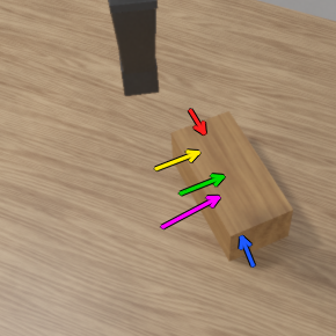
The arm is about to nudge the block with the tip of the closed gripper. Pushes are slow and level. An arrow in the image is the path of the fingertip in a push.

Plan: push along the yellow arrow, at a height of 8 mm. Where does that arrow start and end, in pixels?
From [156, 168] to [197, 152]

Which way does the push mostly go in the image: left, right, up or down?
right

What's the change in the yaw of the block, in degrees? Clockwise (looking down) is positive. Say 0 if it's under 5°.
23
